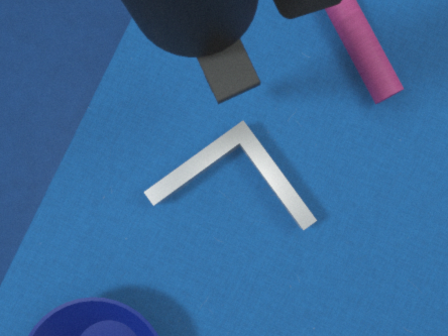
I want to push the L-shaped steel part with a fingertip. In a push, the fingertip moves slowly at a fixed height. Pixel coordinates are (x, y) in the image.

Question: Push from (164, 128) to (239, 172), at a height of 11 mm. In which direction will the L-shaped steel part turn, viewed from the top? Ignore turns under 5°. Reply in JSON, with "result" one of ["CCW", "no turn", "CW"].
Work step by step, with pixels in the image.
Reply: In the image, it goes mostly right.
The center of mass is at (236, 172).
The push's line passes through the center of mass.
Pushing right, through the center of mass, slides it with almost no turn.
Answer: {"result": "no turn"}
